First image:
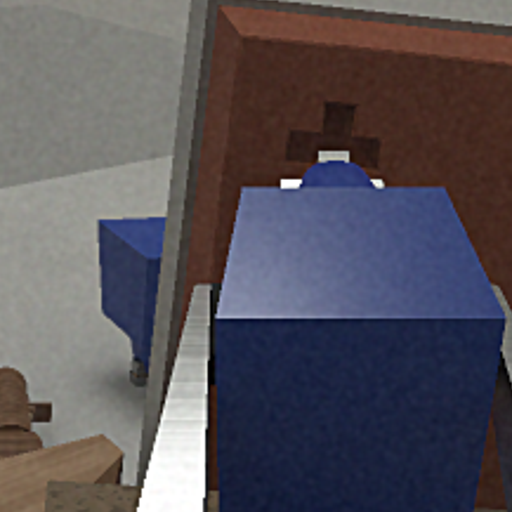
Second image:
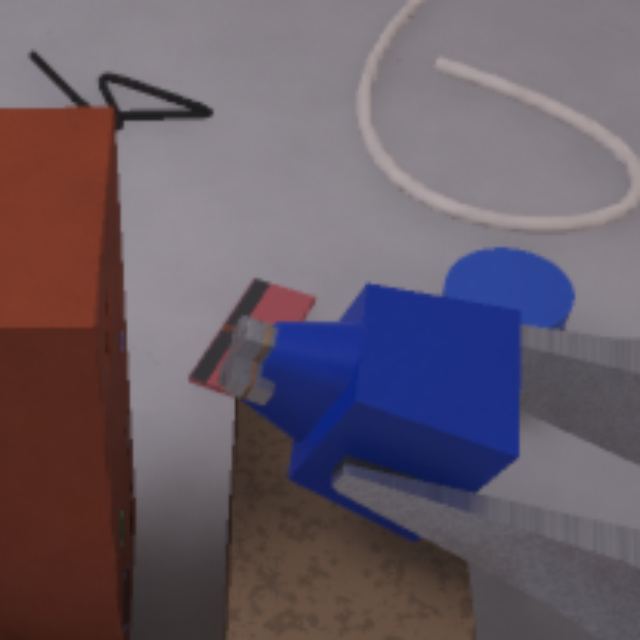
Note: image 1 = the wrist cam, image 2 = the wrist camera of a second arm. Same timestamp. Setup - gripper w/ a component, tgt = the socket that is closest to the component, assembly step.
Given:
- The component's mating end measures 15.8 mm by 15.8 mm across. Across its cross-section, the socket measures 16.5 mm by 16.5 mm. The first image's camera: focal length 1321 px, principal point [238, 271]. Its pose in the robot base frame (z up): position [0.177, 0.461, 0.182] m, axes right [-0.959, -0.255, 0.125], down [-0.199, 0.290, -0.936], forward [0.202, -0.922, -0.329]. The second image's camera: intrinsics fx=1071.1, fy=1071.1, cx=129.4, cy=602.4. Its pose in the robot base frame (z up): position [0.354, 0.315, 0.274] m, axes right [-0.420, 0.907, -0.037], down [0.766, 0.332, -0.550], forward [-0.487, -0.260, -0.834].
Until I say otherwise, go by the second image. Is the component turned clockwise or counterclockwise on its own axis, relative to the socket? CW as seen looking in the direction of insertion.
counterclockwise

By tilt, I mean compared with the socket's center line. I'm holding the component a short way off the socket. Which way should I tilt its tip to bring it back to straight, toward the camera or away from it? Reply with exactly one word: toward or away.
away

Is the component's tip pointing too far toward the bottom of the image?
No

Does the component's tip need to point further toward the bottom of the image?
Yes

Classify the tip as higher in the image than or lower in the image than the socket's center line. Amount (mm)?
4.0 mm lower

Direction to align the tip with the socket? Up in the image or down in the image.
up

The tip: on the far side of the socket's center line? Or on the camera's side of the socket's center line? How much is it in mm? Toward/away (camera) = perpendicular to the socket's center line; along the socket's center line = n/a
4.0 mm to the camera's side

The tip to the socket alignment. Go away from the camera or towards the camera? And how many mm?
4.0 mm away
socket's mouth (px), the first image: [334, 151]
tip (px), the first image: [330, 190]
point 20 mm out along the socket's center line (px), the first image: [359, 183]
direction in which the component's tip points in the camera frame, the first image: [0.00, -0.63, 0.77]
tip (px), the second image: [232, 353]
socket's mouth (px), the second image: [107, 332]
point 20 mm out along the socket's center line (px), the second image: [208, 332]
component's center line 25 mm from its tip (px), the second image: [349, 392]
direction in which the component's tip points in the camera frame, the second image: [-0.95, -0.27, -0.19]
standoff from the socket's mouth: 24.6 mm
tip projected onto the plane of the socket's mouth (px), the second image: [106, 352]
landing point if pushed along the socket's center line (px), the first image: [303, 149]

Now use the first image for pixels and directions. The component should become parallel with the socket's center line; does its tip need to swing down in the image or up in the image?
down

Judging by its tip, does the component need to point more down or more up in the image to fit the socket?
down

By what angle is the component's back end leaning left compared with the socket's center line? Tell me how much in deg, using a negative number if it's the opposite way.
+7

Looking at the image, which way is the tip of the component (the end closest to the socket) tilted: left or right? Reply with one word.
right

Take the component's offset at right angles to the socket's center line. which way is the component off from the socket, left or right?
left

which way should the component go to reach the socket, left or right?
right
